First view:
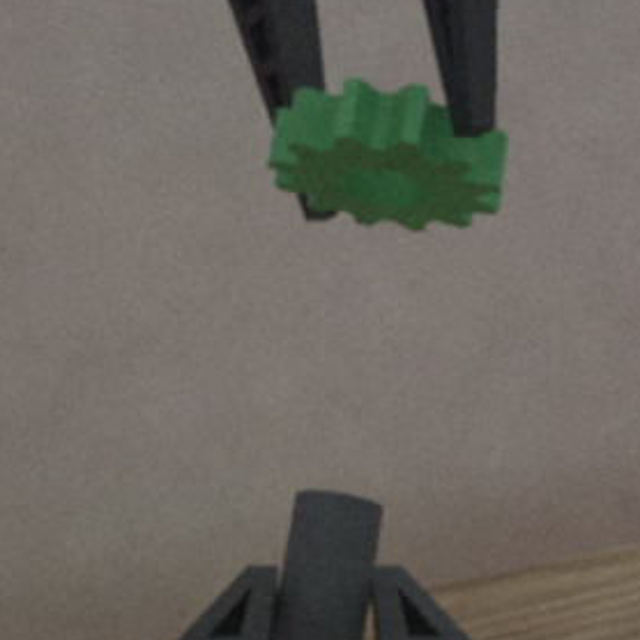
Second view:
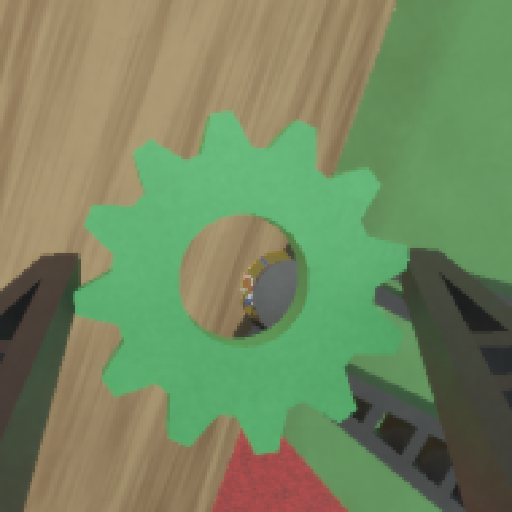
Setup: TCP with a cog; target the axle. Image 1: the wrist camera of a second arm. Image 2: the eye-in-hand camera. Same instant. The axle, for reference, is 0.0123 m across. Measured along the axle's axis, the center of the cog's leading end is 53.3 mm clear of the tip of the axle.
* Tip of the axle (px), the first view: (339, 501)
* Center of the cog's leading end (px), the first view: (383, 188)
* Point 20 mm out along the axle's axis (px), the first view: (361, 365)
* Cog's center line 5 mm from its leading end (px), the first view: (388, 159)
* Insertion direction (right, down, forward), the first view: [-0.16, 0.95, -0.28]
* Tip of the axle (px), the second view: (292, 298)
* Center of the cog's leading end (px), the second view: (237, 275)
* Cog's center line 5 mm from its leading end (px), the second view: (240, 277)
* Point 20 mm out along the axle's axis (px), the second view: (297, 301)
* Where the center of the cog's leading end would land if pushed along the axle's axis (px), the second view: (238, 274)
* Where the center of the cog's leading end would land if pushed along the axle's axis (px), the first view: (330, 511)

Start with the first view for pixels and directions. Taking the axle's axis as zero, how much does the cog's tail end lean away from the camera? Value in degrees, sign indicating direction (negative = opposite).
-6

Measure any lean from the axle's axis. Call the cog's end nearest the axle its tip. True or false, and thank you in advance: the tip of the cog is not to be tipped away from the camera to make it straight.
True

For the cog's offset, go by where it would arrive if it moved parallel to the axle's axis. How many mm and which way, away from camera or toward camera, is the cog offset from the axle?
9.5 mm away from the camera.

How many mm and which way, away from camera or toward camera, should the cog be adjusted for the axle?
9.5 mm toward the camera.

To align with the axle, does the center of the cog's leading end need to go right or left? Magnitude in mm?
Right, 1.0 mm

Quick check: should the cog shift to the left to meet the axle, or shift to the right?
It should shift to the right.
